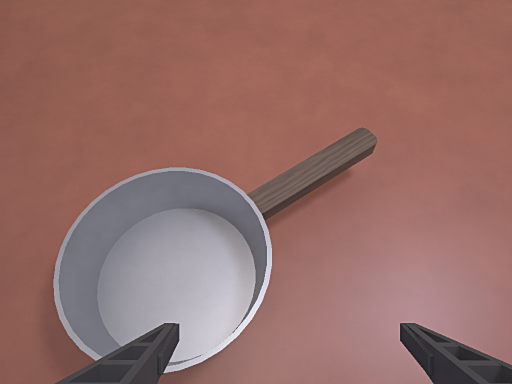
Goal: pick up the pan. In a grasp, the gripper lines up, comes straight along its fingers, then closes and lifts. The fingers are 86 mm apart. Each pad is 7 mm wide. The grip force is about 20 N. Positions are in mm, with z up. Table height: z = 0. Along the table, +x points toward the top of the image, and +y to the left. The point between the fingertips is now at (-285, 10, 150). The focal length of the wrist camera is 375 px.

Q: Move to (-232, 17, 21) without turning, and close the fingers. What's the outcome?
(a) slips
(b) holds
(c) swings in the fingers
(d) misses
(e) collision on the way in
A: c

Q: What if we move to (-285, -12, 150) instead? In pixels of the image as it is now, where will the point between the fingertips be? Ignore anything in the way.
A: (345, 331)
